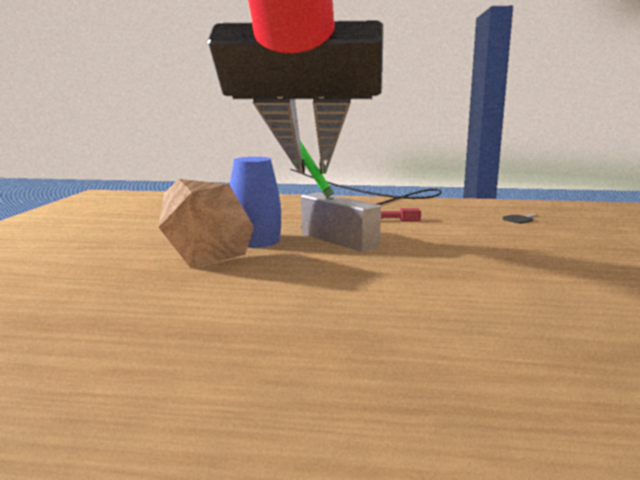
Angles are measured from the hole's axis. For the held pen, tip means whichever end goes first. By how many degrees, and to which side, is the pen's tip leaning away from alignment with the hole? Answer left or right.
33 degrees, right
